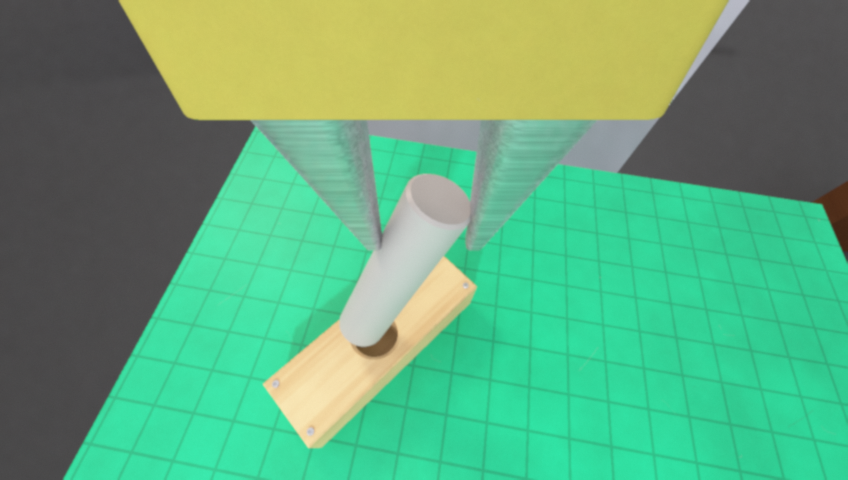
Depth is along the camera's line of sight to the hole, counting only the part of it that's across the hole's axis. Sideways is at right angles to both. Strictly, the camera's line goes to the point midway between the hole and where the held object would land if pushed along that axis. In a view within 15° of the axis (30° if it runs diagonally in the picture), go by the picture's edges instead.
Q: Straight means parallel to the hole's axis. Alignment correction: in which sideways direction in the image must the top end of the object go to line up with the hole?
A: Left
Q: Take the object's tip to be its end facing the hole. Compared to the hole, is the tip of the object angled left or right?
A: Left.
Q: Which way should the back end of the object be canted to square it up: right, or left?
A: It should be canted left.
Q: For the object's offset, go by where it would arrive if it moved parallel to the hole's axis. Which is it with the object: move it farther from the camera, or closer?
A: Move it closer to the camera, 4 mm.
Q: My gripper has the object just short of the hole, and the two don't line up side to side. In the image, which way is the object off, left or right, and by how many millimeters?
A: Left, 6 mm
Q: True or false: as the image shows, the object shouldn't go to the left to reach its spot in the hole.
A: True
